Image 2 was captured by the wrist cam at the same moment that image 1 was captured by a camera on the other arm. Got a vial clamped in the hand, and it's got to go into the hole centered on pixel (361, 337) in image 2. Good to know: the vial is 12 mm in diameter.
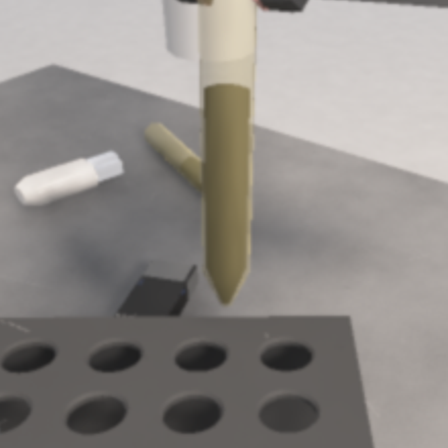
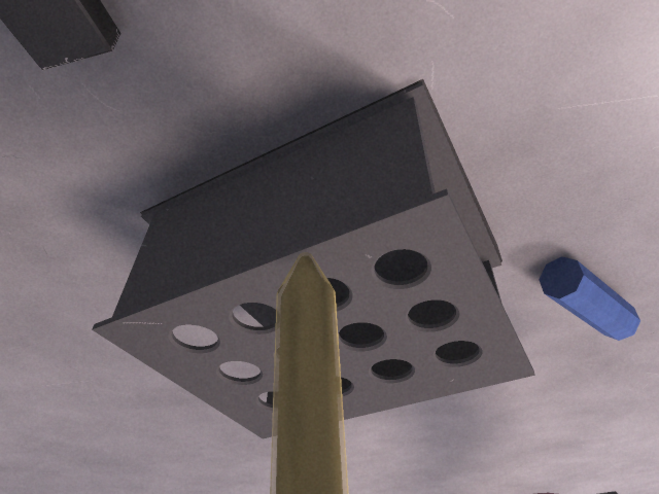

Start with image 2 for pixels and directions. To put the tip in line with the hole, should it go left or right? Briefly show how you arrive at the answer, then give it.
Tip at (305, 256), hole at (361, 337)
Gap along the axis ≈ 3.4 mm
Pushed straight in, it lands at (306, 245)
Its miss has a component of 55.7 px left
Scale that way ≈ 3.98 px/mm
Offset = 55.7 / 3.98 = 14.0 mm
Final answer: Right
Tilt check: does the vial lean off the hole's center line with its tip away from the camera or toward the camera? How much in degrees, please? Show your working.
Tip at (305, 256)
30 mm back along its center line: (307, 382)
If it were straight, that would be at (295, 380)
The difference has a component of 2.1 px away from the camera
At about 2.83 px/mm, that's 2.1 / 2.83 = 0.7 mm
Its tail end leans asin(0.7 / 30) = 1° that way, so its tip points toward the camera
Final answer: Toward, 1°
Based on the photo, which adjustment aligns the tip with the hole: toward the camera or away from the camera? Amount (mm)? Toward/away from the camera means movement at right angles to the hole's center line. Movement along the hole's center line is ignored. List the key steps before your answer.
Image 2: tip at (305, 256), hole at (361, 337)
Image 1: tip at (225, 303), hole at (191, 411)
Let g be the gap along the axis, d the offset away from image 2's camera, and s the offset to the right in image 2
s ≈ -14.0 mm
In image 2 it looks -17.7 mm out along the axis: 0.83 g + 0.55 d + 0.03 s = -17.7
In image 1 it looks 26.9 mm out along the axis: 0.76 g - 0.51 d - 0.4 s = 26.9
Solving: g = 3.4 mm, d = -36.6 mm
Final answer: Away, 36.6 mm
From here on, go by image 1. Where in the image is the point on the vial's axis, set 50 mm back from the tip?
(227, 121)
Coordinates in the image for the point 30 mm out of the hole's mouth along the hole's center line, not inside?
(182, 293)
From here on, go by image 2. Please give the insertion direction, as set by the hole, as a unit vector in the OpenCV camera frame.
[0.00, -0.72, 0.70]
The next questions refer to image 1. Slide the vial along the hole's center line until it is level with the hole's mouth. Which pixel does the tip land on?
(226, 314)
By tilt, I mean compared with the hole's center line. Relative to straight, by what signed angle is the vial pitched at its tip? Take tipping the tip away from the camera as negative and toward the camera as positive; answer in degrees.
-3°
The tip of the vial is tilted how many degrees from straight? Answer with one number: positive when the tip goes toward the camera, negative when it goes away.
-3°
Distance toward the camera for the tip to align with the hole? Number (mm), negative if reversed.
37.7
